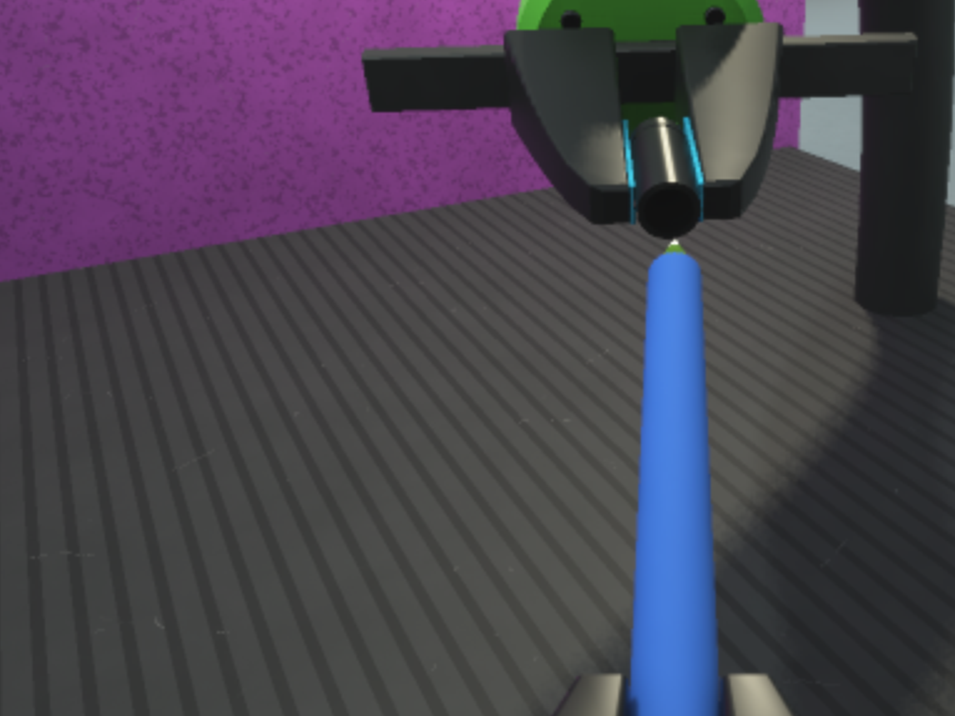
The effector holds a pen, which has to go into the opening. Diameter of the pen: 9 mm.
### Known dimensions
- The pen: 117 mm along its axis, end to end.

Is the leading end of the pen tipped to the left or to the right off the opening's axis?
Right

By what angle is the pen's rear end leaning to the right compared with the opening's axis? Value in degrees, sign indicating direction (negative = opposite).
-4.5

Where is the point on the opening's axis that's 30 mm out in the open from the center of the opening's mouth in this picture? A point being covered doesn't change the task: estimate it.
(684, 301)

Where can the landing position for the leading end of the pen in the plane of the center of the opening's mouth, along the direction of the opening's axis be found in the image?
(669, 211)

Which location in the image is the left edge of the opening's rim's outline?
(644, 215)

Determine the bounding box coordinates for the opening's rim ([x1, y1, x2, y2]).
[644, 188, 694, 233]

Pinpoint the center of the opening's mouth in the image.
(669, 211)

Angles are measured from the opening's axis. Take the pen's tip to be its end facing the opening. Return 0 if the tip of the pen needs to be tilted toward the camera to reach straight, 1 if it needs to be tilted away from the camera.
0

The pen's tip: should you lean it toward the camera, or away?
toward

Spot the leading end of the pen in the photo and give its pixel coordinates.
(674, 242)

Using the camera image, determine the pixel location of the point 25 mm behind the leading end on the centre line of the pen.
(674, 317)

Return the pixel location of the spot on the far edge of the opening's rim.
(672, 232)
